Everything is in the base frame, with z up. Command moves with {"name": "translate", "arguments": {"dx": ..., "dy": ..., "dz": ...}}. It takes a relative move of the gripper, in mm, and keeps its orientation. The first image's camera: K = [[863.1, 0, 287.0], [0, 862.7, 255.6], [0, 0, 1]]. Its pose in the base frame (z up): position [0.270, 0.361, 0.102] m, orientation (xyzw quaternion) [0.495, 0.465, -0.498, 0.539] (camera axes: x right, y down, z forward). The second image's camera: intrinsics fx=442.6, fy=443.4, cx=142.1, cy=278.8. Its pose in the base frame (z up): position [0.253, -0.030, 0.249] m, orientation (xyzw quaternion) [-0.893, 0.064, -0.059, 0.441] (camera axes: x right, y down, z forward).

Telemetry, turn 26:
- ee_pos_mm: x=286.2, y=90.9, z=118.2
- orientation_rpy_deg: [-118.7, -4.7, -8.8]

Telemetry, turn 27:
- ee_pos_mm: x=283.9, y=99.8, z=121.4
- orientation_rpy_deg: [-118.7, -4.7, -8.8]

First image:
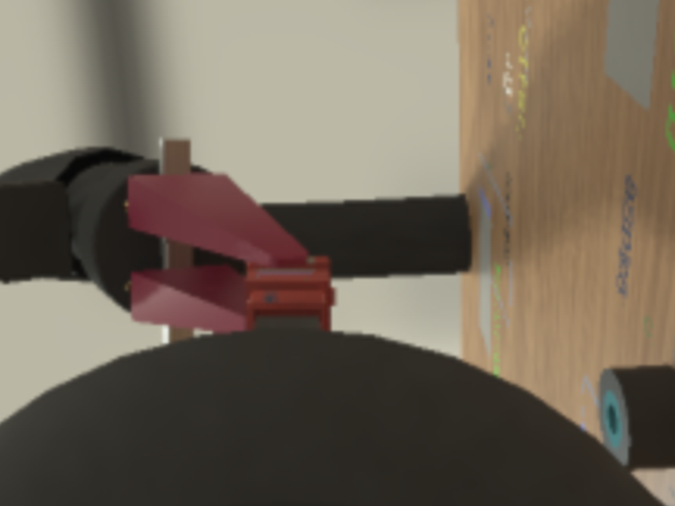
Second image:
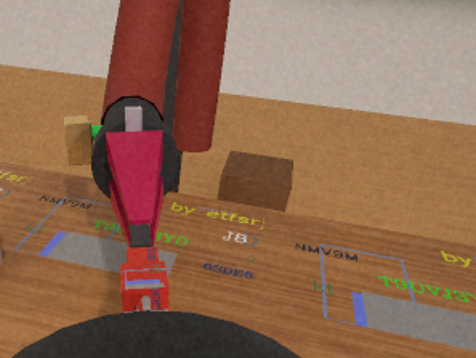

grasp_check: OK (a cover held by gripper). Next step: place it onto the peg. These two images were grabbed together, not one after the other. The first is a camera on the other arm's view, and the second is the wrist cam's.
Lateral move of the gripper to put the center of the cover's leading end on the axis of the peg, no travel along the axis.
{"name": "translate", "arguments": {"dx": -0.1, "dy": 0.0, "dz": 0.0}}

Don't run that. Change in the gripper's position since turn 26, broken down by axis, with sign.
x=-2.3, y=8.9, z=3.2
